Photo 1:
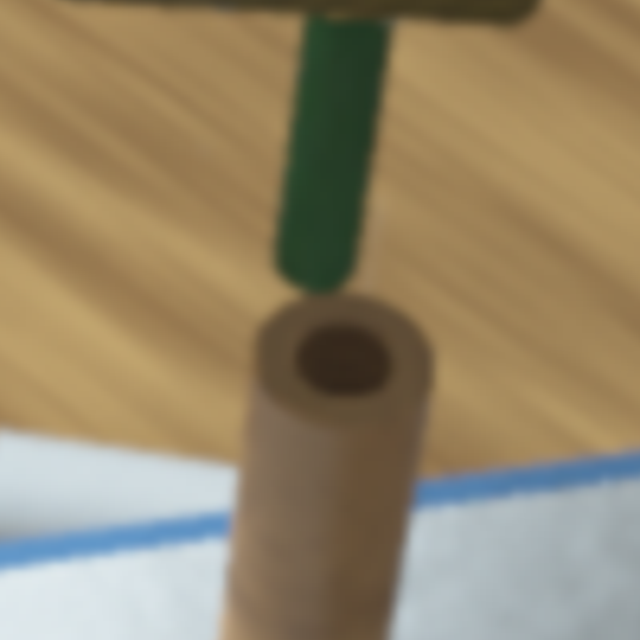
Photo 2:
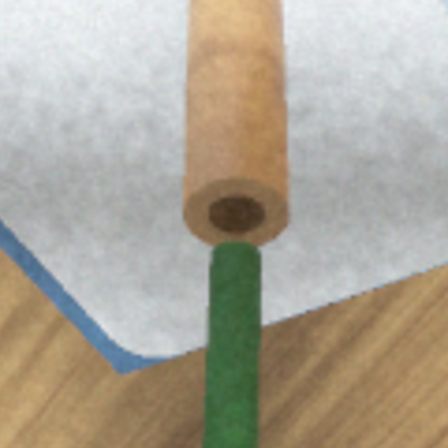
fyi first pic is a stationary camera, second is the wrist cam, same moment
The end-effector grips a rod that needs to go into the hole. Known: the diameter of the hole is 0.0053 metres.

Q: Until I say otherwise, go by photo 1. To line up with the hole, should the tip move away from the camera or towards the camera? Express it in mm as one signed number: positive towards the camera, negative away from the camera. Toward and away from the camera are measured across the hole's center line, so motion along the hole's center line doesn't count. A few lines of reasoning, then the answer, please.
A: Photo 1: tip at (314, 260), hole at (344, 355)
Photo 2: tip at (236, 257), hole at (236, 217)
Let g be the gap along the axis, d the offset away from photo 1's camera, and s the offset to the right in photo 1
s ≈ -2.3 mm
In photo 1 it looks 4.7 mm out along the axis: 0.66 g + 0.75 d + 0.01 s = 4.7
In photo 2 it looks -0.1 mm across the axis (right is positive): 0.99 d + 0.12 s = -0.1
Solving: g = 7.0 mm, d = 0.2 mm
=> +0.2
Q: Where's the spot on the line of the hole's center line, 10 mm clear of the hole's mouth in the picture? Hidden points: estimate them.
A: (362, 230)
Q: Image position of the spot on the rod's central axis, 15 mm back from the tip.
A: (342, 69)
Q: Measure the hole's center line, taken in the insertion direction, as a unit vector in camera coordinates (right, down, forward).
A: [-0.06, 0.74, 0.67]
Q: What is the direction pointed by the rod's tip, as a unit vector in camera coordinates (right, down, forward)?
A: [-0.07, 0.72, 0.69]
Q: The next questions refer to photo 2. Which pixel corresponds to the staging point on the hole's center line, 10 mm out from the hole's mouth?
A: (237, 299)
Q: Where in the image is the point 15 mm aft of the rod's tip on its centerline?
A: (232, 390)
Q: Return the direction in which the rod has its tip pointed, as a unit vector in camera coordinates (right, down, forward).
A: [0.03, -0.72, 0.69]
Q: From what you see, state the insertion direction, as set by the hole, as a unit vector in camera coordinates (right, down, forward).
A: [0.00, -0.71, 0.70]
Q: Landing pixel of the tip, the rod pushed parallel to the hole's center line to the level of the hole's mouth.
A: (235, 201)
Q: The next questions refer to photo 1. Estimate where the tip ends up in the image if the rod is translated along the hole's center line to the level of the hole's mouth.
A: (303, 346)
